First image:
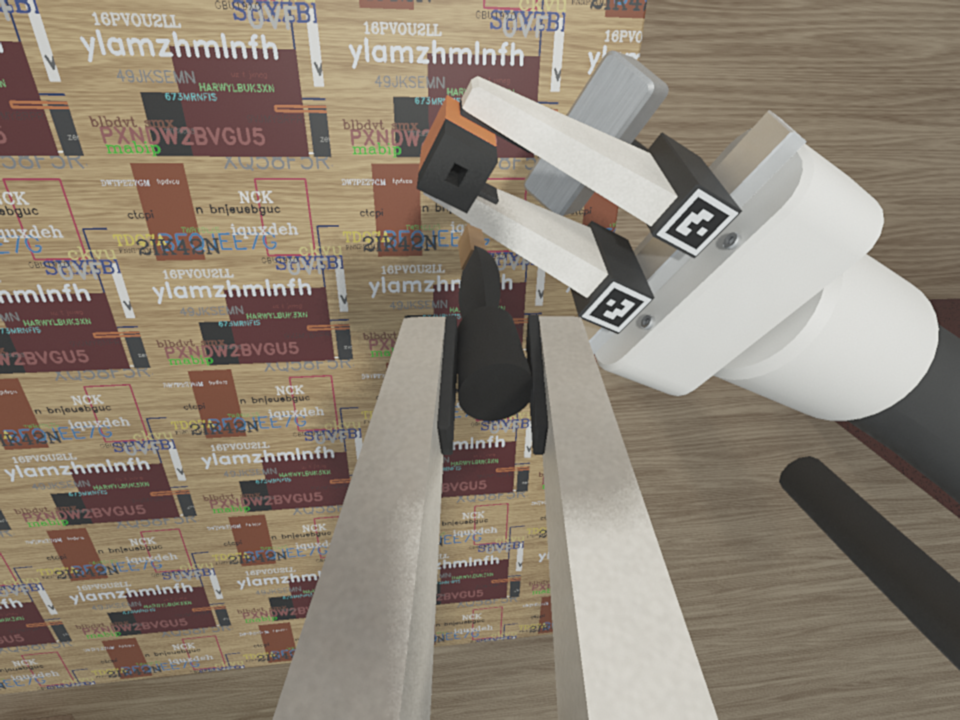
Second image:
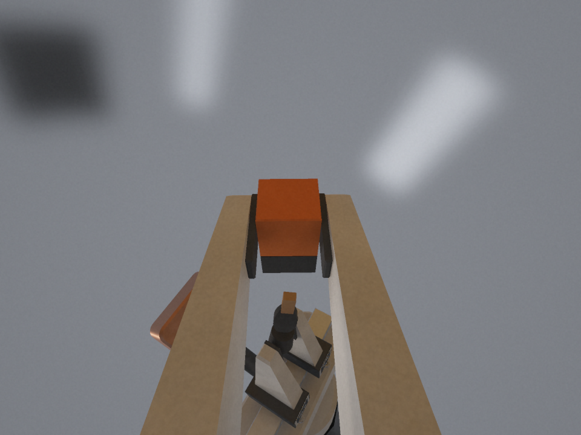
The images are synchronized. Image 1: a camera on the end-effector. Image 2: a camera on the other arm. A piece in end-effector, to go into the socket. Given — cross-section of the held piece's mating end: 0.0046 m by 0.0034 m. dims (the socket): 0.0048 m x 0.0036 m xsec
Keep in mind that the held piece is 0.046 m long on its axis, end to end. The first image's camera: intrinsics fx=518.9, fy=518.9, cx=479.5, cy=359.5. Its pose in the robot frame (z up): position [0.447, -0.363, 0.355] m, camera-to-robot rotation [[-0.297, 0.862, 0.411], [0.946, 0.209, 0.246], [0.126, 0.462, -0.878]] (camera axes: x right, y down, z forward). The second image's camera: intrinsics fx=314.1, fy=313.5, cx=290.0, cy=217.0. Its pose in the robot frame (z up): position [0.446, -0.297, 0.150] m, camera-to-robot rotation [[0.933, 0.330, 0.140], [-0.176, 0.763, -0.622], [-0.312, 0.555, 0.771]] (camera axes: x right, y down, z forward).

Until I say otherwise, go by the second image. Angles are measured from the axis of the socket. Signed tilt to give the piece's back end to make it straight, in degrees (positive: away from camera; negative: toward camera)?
+2°
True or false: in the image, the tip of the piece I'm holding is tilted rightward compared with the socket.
True
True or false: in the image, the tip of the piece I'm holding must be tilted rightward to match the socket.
False
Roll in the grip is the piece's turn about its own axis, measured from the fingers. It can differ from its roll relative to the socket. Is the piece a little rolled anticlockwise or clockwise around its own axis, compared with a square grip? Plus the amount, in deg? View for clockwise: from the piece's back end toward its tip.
27° clockwise
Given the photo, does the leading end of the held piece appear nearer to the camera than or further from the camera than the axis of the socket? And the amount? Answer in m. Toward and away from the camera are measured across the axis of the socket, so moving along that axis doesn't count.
0.0033 m nearer
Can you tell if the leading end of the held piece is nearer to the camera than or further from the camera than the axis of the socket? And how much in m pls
0.0033 m nearer
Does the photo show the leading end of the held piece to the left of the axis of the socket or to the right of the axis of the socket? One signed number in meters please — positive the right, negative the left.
0.0002
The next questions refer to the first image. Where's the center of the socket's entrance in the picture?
[456, 175]
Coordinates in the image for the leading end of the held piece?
[469, 235]
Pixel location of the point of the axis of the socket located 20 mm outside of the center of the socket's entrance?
[455, 220]
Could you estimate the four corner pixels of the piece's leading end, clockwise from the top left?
[466, 223], [481, 229], [472, 247], [457, 242]
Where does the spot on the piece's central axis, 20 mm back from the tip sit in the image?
[478, 290]
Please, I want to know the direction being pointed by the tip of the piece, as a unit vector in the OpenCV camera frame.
[-0.10, -0.66, 0.75]
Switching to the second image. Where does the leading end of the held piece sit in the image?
[289, 296]
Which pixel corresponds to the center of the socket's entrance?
[288, 252]
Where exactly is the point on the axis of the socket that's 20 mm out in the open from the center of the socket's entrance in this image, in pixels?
[289, 283]
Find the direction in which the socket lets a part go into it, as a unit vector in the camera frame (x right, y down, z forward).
[0.00, -0.63, -0.78]
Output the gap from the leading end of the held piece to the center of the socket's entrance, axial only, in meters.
0.0228
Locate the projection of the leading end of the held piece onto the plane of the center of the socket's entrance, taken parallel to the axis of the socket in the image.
[289, 262]
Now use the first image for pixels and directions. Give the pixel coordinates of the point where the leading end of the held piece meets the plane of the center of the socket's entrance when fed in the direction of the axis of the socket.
[468, 183]
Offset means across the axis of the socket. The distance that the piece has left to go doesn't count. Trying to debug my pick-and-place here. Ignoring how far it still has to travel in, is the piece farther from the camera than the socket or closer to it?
Farther
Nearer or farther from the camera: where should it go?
nearer
